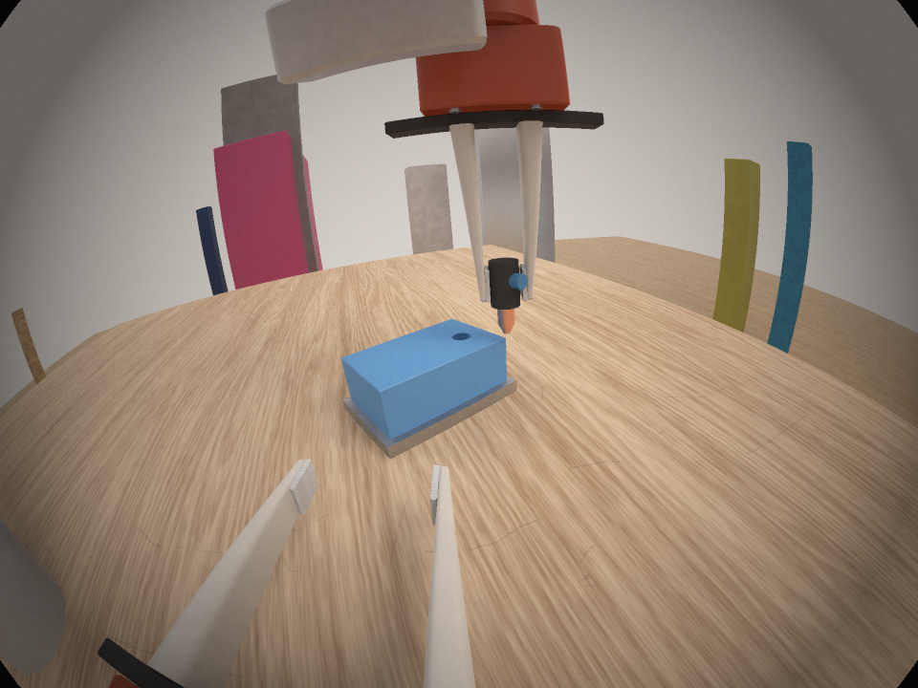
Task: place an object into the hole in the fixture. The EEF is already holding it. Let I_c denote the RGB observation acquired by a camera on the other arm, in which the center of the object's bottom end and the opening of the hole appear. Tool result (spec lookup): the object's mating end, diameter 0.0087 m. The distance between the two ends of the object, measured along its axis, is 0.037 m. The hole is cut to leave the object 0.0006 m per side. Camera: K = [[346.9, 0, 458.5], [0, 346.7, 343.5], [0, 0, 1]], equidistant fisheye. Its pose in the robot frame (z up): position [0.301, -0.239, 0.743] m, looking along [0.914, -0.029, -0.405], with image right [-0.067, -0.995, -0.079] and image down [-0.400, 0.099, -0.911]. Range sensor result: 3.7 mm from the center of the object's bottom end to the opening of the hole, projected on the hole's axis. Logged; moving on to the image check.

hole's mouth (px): (461, 336)
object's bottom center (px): (506, 332)
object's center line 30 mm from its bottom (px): (504, 275)
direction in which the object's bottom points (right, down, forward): [0.09, 0.91, 0.40]
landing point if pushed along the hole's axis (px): (507, 339)
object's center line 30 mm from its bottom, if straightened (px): (504, 275)

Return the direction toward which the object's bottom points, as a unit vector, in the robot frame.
[-0.01, -0.01, -1.00]

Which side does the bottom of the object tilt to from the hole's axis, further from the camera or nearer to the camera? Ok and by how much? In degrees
0°

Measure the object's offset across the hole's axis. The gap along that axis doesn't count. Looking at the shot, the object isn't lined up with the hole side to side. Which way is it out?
Right

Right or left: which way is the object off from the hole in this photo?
It's off to the right.

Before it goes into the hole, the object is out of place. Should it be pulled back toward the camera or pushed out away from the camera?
Pushed out

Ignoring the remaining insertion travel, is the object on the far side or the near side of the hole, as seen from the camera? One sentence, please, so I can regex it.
It is on the near side.

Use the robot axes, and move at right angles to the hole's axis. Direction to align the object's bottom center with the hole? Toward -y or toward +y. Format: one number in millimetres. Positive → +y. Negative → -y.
+23

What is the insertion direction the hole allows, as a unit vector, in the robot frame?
[0.00, 0.00, -1.00]
